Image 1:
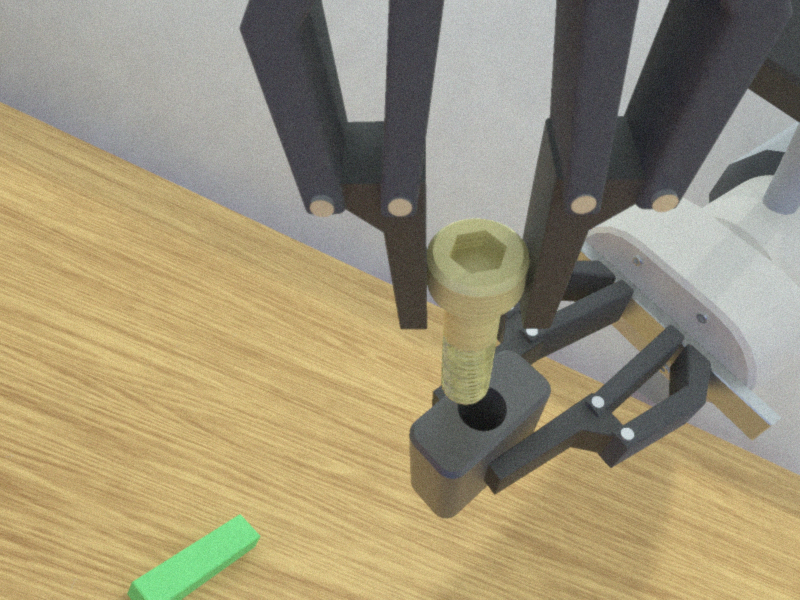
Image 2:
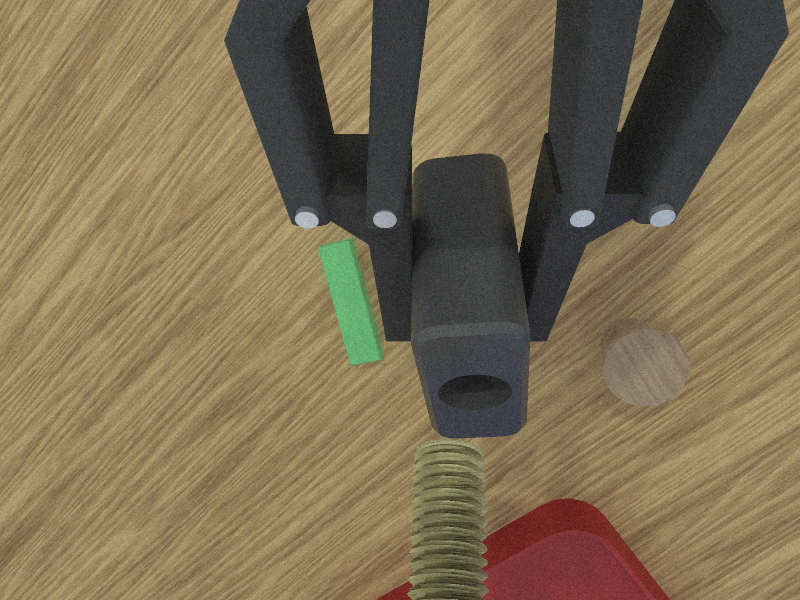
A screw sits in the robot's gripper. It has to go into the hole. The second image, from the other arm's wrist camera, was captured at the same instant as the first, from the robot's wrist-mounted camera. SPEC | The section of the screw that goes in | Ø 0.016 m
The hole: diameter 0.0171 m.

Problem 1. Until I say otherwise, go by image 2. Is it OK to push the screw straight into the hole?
Not yet. Swing the screw's tail end 2.3° to the right, pivoting on its tip. Shift the screw 6 mm to the right and 3 mm toward the viewer. Then slide it straight in.
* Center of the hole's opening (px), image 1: (482, 407)
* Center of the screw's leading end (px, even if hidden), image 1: (464, 383)
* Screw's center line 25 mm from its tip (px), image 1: (468, 343)
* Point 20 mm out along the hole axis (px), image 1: (488, 382)
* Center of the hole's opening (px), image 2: (474, 393)
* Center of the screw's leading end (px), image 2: (449, 452)
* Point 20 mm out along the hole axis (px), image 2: (480, 477)
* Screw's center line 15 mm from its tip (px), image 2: (448, 520)
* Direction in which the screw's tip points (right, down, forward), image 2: [0.06, -0.79, 0.61]
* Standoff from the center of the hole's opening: 13 mm
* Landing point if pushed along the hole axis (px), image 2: (447, 401)
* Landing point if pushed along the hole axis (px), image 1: (462, 399)
